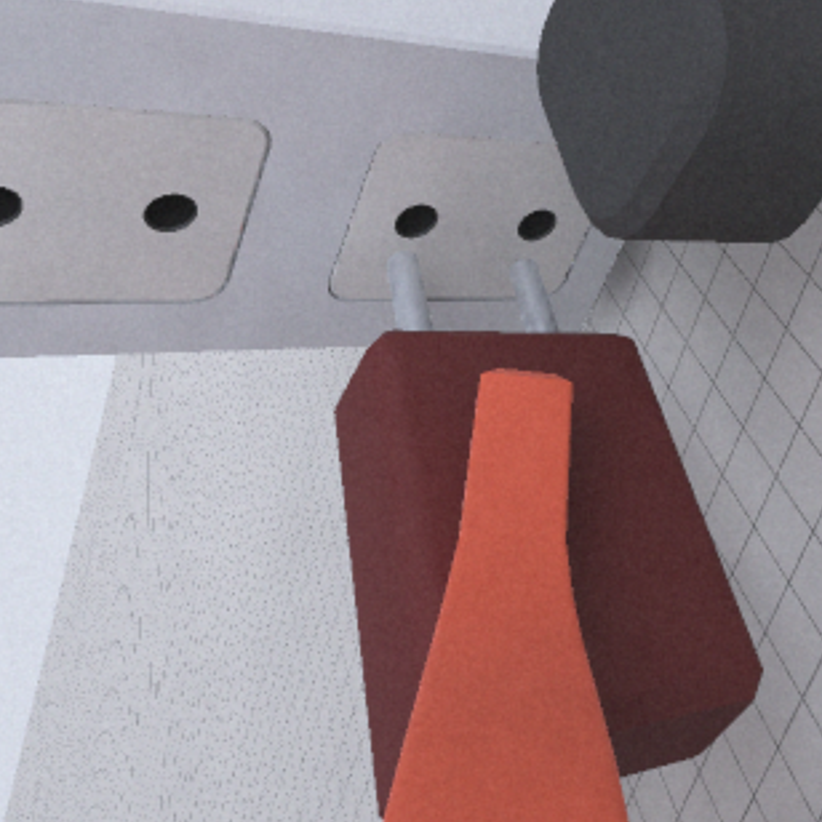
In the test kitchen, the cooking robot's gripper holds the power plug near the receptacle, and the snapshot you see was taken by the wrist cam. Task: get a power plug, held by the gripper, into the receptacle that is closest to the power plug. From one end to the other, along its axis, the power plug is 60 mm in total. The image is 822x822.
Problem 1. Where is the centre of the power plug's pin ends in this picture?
(464, 262)
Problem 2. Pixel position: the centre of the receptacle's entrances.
(478, 223)
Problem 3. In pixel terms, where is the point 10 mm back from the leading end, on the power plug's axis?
(479, 321)
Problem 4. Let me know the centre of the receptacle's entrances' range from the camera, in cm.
14.7 cm
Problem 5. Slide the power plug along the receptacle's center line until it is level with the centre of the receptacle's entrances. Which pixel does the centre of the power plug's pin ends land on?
(458, 247)
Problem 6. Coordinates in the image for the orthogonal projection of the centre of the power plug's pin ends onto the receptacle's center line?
(484, 238)
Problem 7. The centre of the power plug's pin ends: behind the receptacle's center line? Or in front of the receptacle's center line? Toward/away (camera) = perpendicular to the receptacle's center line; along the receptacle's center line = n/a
Behind
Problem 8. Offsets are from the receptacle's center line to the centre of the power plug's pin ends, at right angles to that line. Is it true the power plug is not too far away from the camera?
No
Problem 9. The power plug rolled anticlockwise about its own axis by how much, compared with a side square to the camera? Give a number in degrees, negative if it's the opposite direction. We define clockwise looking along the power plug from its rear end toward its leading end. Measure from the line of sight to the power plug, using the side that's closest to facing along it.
-31.9
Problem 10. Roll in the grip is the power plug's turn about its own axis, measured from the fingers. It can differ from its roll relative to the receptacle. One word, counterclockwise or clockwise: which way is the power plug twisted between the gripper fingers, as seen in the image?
clockwise
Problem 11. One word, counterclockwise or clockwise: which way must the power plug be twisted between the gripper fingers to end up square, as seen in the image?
counterclockwise
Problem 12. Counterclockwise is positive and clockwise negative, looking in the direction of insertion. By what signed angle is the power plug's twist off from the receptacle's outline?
-3.1°
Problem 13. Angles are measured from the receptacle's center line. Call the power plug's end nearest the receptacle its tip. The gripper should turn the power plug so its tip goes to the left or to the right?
So the tip goes to the left.
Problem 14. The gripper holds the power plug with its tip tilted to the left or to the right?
The tip is tilted to the right.
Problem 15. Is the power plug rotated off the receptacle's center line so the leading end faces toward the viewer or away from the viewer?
Toward
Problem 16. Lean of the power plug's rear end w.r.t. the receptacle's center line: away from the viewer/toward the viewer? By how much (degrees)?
5.2 deg away
